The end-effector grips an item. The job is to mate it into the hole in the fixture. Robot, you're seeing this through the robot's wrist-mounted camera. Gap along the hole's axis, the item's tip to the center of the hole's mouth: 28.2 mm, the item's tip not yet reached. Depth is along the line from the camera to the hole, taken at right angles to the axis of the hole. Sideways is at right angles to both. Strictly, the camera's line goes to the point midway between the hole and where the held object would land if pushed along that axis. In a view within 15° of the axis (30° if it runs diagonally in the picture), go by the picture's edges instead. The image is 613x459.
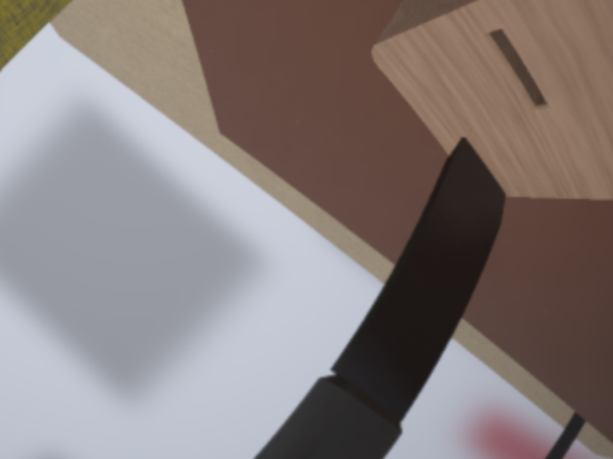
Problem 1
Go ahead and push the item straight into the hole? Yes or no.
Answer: No. Swing the item's rear end 6° left and 6° away from the camera, pivoting on its tip. Move the item 1.7 mm left and 4.2 mm towards the camera. Then guide it straight in.
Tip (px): (485, 166)
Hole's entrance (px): (519, 71)
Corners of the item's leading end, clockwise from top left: (461, 137), (465, 136), (506, 194), (502, 194)
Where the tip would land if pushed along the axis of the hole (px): (521, 83)
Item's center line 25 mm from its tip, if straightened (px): (436, 255)
